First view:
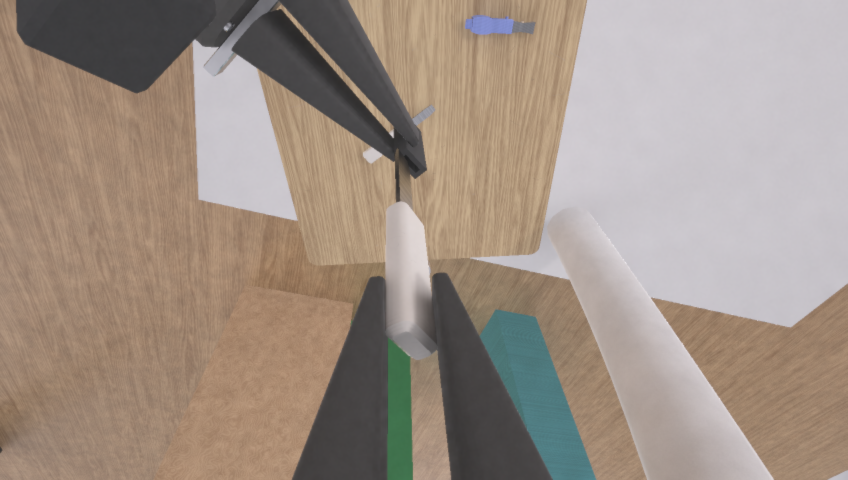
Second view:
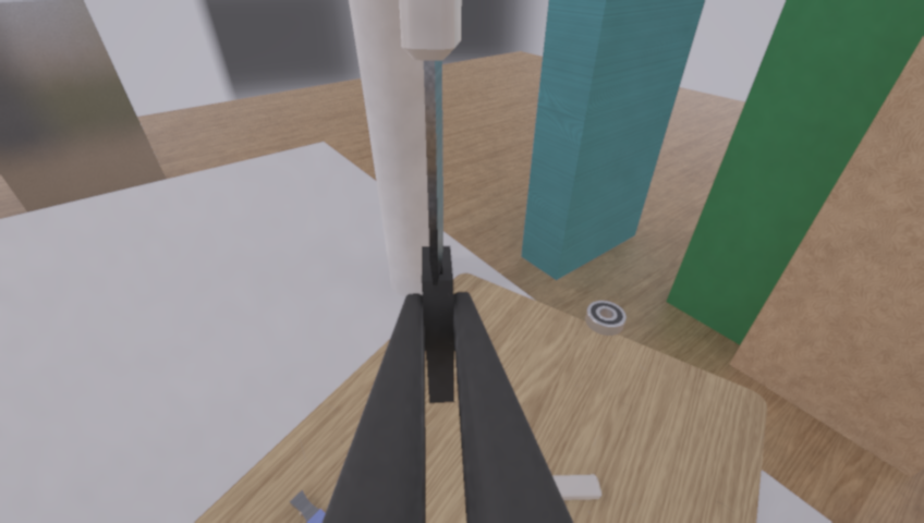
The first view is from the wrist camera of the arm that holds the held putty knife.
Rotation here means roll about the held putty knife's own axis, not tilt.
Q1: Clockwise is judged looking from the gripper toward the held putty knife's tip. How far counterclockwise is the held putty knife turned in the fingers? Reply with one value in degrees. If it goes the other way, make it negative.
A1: +29
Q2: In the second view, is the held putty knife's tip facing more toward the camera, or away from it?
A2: away
